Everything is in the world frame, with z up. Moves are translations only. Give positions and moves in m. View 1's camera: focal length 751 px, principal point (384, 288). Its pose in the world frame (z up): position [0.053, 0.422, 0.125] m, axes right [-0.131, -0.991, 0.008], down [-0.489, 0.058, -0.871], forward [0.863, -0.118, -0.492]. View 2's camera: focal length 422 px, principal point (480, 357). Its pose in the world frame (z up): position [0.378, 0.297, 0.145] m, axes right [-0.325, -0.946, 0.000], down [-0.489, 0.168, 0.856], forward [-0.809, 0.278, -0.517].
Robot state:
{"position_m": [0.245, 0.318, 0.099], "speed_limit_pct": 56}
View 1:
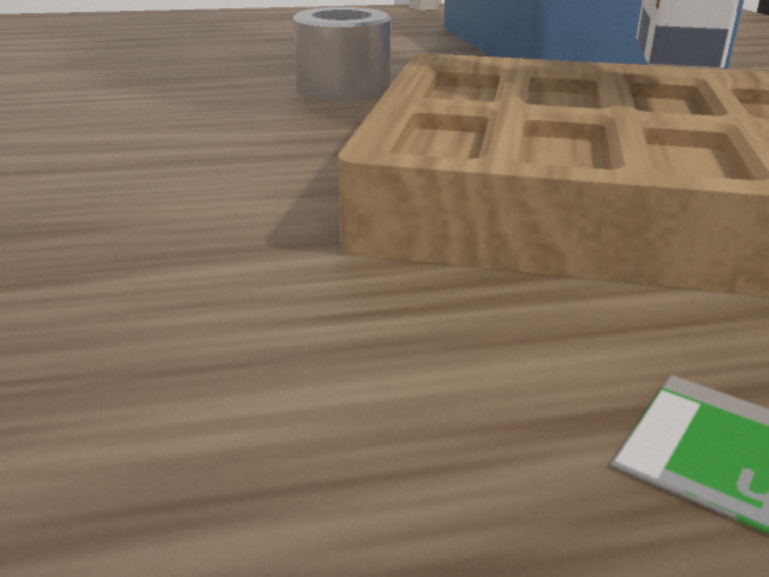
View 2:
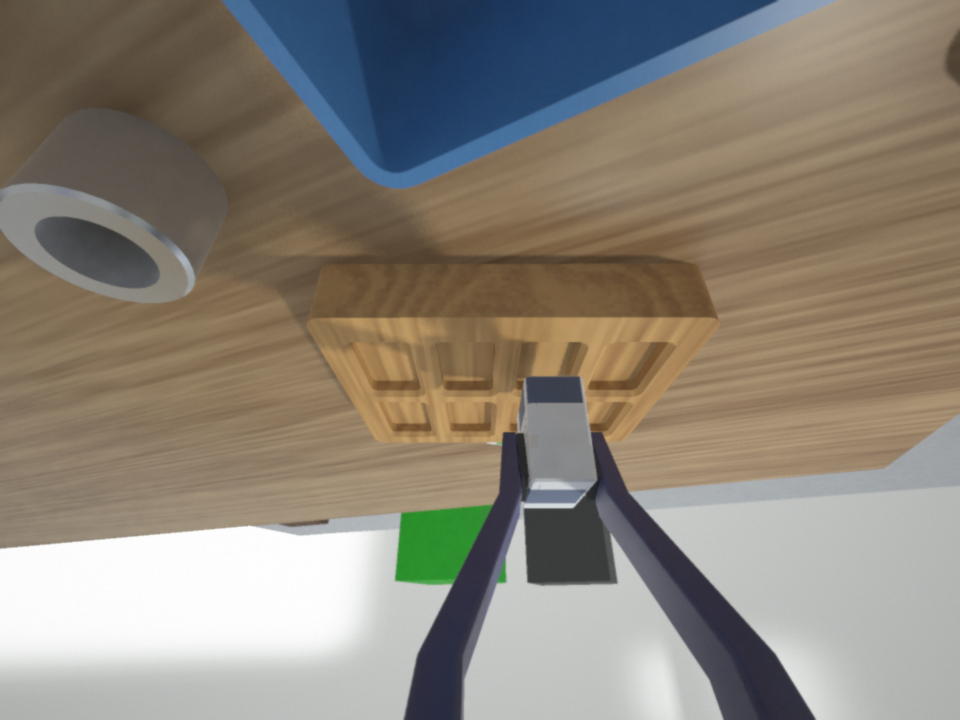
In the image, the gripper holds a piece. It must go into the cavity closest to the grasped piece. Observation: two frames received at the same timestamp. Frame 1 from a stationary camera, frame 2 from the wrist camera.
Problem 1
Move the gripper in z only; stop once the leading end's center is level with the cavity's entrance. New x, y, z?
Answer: [0.245, 0.318, 0.089]

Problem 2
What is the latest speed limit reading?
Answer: 56%

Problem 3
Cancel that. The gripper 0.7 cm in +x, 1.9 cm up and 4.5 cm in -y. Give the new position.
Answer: [0.252, 0.273, 0.118]
